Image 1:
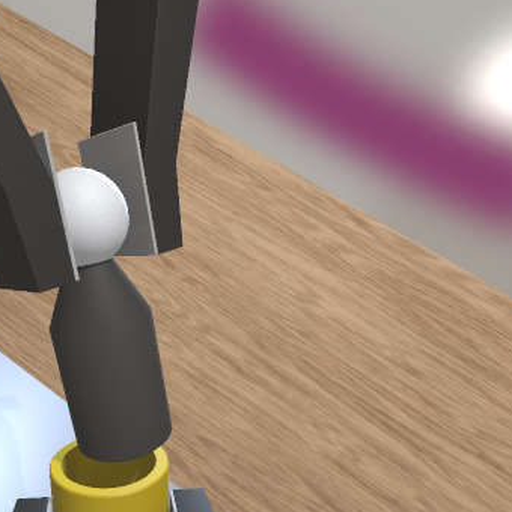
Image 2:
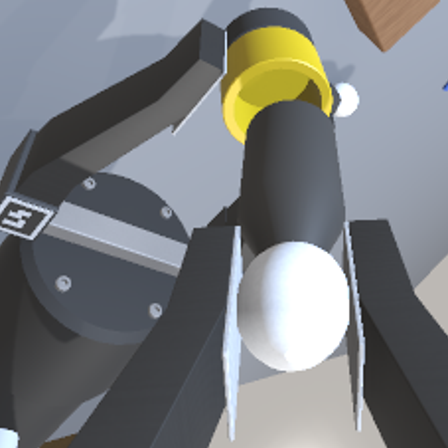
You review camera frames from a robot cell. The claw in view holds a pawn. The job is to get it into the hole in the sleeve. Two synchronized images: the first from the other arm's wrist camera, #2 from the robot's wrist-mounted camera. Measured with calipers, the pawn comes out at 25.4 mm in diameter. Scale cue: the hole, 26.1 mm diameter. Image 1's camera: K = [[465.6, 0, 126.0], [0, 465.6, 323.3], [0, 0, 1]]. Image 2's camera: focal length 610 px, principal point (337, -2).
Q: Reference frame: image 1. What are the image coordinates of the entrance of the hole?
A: (108, 460)

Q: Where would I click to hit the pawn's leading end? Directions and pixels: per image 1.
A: (124, 435)

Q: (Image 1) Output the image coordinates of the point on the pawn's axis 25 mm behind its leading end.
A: (106, 347)

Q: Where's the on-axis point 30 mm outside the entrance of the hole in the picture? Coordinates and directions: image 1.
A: (103, 356)

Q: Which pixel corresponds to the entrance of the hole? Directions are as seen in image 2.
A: (278, 107)

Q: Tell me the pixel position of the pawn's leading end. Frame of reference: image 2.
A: (290, 137)

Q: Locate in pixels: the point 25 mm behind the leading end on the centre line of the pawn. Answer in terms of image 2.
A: (291, 196)

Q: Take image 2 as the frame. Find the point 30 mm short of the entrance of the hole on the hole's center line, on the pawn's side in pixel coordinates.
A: (294, 176)

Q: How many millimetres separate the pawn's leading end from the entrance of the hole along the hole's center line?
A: 8.6 mm

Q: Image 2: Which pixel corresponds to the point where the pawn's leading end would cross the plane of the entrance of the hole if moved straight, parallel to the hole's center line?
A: (286, 119)

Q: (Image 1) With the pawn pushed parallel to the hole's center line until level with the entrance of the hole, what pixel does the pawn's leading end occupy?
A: (126, 464)

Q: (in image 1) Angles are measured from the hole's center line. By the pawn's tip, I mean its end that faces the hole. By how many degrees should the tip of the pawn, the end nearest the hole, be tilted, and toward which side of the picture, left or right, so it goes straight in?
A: 8.5° to the left

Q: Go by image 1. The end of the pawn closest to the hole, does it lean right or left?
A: It leans right.

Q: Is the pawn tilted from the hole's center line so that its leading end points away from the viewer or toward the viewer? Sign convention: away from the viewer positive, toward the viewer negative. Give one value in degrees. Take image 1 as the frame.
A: +1.9

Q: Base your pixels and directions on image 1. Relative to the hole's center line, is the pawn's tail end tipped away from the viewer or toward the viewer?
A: Toward

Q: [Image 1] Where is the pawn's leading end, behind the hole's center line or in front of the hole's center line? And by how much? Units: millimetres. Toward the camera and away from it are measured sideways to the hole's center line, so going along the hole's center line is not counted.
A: 2.4 mm in front
